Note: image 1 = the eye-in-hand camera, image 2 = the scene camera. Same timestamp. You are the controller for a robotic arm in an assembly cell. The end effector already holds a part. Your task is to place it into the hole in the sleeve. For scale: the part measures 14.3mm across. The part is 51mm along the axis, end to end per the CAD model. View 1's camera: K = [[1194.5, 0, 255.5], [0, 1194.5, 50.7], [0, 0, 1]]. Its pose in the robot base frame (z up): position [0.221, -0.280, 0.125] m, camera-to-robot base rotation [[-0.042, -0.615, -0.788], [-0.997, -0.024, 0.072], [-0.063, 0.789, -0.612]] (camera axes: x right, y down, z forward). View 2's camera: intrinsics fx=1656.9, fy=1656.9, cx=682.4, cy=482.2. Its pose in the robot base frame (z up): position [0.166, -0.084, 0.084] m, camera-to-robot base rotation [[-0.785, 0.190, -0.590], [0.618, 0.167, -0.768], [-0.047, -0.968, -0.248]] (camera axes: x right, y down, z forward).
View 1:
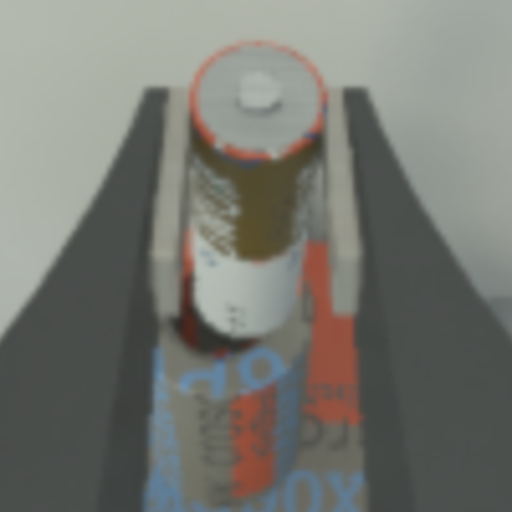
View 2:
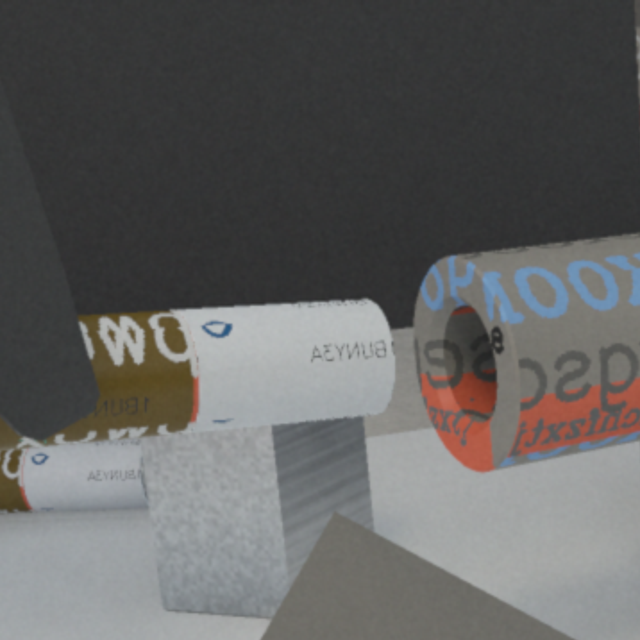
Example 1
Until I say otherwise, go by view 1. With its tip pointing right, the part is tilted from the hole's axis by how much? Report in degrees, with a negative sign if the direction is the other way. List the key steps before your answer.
Tip at x=245, y=287
50 mm back along its center line: x=258, y=97
If it were straight, that would be at x=243, y=70
The difference has a component of 14.1 px right
At about 9.61 px/mm, that's 14.1 / 9.61 = 1.5 mm
Its tail end leans asin(1.5 / 50) = 2° that way, so its tip points left
Answer: -2
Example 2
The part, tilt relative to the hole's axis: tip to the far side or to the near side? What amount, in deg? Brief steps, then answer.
If it were straight, the part would be seen about 27° from end-on
It's seen about 23° from end-on
Its tail end leans 27 - 23 = 4° to the near side, so its tip points to the far side
Answer: 4° to the far side
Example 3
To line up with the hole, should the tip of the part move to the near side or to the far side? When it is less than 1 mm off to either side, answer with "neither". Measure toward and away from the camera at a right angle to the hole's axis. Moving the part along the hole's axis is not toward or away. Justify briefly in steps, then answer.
View 1: tip at x=245, y=287, hole at x=220, y=304
View 2: tip at x=373, y=357, hole at x=462, y=365
Let g be the gap along the axis, d the offset away from view 1's camera, and s the offset to the right in view 1
s ≈ 3.7 mm
In view 1 it looks 2.1 mm out along the axis: 0.44 g + 0.9 d - 0.02 s = 2.1
In view 2 it looks 10.6 mm out along the axis: 0.89 g + 0.04 d + 0.45 s = 10.6
Solving: g = 10.2 mm, d = -2.5 mm
Answer: far side
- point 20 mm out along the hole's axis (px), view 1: x=216, y=237
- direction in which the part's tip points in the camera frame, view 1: [-0.03, 0.56, 0.83]
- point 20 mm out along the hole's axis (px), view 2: x=314, y=389
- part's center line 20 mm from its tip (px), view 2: x=215, y=369
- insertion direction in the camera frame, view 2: [0.81, -0.18, 0.56]
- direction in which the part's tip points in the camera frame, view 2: [0.83, -0.11, 0.54]
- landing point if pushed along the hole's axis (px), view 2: x=446, y=346
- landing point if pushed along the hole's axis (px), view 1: x=246, y=319
